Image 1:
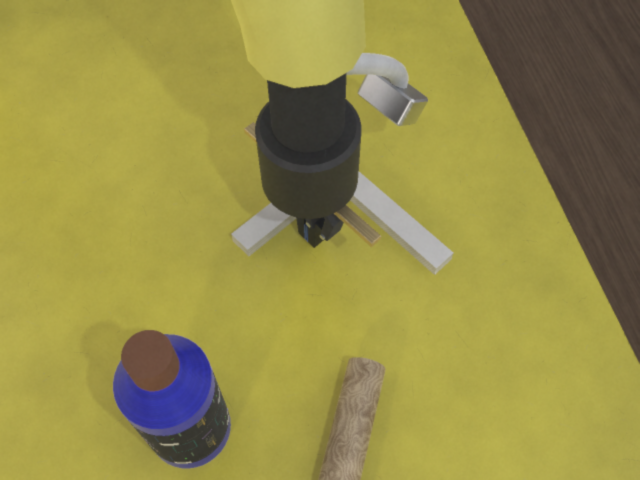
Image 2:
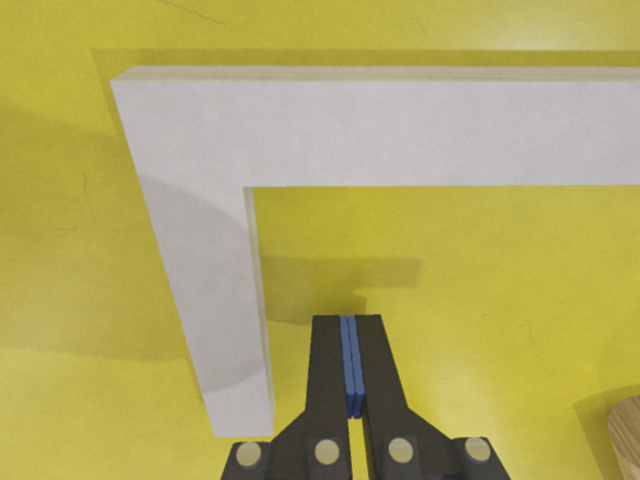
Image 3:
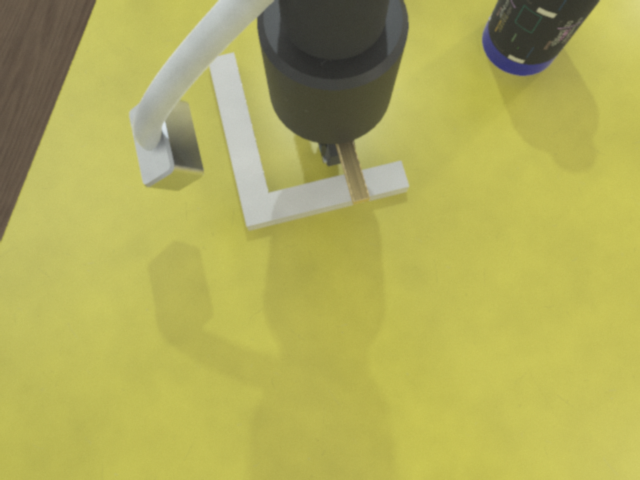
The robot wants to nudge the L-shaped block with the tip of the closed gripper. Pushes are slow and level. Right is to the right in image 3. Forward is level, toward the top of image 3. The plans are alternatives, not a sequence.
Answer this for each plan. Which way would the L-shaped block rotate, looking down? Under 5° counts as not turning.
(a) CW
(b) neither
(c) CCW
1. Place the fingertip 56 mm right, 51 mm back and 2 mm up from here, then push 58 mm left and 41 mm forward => c
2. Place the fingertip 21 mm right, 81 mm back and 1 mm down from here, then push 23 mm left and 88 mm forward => c
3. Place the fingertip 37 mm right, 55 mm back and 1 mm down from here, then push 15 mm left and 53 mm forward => c
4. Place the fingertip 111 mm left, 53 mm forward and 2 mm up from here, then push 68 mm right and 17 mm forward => a
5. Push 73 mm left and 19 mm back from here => b
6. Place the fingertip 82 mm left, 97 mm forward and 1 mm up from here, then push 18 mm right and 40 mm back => b
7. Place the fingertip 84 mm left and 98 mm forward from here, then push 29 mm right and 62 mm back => b
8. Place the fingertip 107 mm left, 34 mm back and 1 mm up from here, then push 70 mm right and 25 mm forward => b
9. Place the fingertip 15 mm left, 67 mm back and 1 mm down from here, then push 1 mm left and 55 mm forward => c
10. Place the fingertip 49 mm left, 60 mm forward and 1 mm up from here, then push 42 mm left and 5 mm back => c
